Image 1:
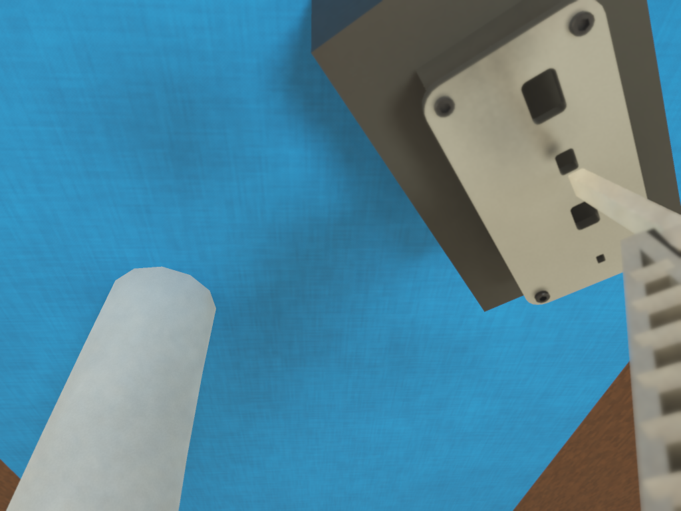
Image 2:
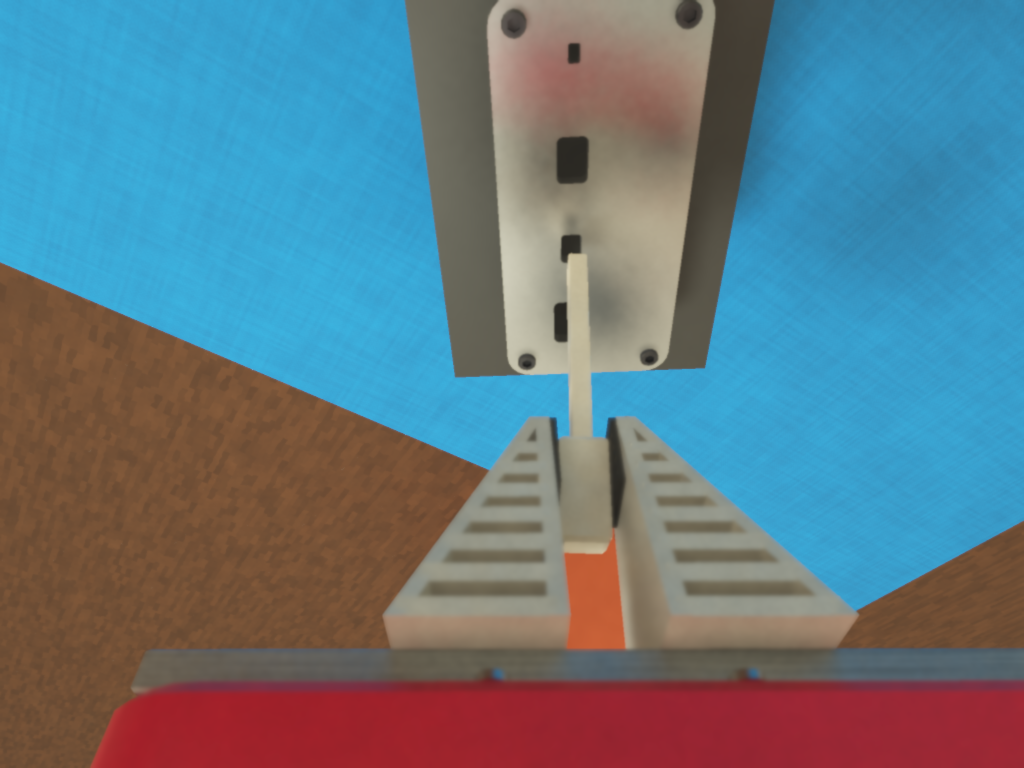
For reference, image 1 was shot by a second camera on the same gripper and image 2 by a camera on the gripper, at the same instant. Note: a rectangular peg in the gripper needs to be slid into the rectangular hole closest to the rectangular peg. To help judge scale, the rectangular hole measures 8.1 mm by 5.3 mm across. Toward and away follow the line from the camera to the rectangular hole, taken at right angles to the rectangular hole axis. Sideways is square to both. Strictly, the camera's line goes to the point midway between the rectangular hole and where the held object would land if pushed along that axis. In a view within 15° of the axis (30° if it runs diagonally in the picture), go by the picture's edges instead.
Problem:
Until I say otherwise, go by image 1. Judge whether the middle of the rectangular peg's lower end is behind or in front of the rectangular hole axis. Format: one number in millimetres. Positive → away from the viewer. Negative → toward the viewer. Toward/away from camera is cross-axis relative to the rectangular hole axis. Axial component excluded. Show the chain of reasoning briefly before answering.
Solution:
Image 1: tip at (579, 182), rectangular hole at (566, 162)
Image 2: tip at (576, 262), rectangular hole at (571, 248)
Let g be the gap along the axis, d the offset away from image 1's camera, and s the offset to the right in image 1
s ≈ -1.0 mm
In image 1 it looks 6.6 mm out along the axis: 0.65 g + 0.76 d = 6.6
In image 2 it looks 3.6 mm out along the axis: 0.5 g - 0.86 d + 0.11 s = 3.6
Solving: g = 9.0 mm, d = 0.9 mm
Answer: 0.9
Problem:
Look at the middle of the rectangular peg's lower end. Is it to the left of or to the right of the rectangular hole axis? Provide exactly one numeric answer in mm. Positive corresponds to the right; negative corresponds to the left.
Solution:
-1.0
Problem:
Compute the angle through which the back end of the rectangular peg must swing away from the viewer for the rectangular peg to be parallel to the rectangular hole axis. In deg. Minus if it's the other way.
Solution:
19
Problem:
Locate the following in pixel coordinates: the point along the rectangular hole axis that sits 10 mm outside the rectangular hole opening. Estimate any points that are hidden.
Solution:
(583, 180)
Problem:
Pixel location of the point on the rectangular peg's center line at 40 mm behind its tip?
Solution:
(663, 229)
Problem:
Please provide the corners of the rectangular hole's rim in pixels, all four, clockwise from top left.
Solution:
(554, 156), (572, 147), (579, 167), (561, 176)
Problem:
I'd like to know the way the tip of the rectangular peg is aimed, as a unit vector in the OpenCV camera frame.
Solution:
[0.11, -0.37, 0.92]
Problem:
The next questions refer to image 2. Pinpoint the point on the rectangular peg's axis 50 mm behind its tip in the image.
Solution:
(581, 453)
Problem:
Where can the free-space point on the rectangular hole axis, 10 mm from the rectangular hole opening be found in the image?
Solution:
(574, 269)
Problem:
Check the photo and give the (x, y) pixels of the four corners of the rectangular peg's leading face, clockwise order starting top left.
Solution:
(568, 253), (587, 253), (584, 272), (566, 271)
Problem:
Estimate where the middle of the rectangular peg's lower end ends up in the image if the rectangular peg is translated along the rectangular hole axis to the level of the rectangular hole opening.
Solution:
(573, 244)
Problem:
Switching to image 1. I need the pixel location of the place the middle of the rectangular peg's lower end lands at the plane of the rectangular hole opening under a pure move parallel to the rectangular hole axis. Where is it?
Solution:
(565, 166)
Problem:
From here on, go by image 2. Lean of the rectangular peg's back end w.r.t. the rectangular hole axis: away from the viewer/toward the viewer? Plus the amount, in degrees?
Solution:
Away, 20°
